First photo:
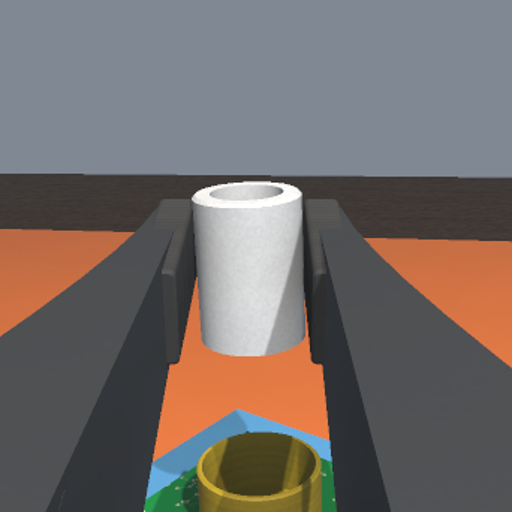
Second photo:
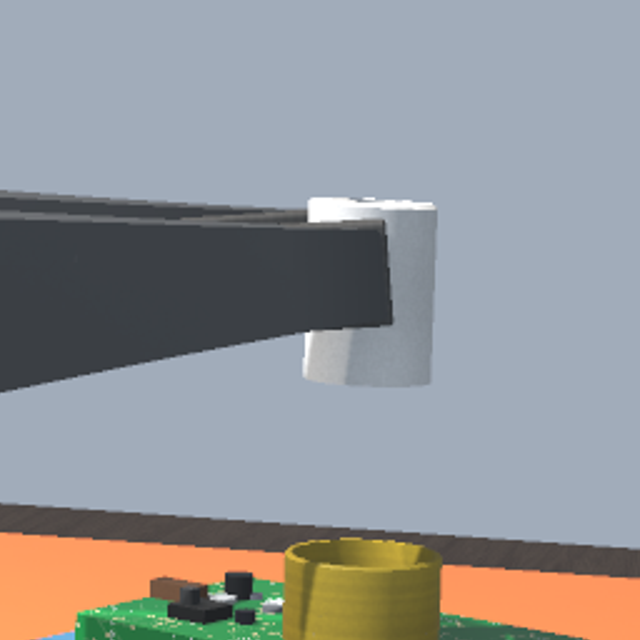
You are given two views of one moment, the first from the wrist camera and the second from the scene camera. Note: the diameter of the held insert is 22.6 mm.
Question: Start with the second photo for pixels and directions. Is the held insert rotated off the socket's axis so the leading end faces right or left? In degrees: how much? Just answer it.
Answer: 0°
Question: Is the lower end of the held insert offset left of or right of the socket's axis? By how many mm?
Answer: Left, 0.4 mm
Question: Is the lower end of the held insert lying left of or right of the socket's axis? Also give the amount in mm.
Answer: Left, 0.4 mm
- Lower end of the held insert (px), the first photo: [253, 334]
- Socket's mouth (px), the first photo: [258, 462]
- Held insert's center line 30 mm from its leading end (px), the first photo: [246, 199]
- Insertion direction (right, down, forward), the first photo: [0.03, 0.96, 0.28]
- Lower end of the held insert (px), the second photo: [367, 379]
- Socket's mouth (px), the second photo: [363, 553]
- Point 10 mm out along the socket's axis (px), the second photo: [365, 499]
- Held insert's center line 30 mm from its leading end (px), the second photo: [373, 210]
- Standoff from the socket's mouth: 31.6 mm
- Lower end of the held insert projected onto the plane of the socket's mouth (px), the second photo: [361, 553]
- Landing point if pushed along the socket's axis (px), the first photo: [258, 463]
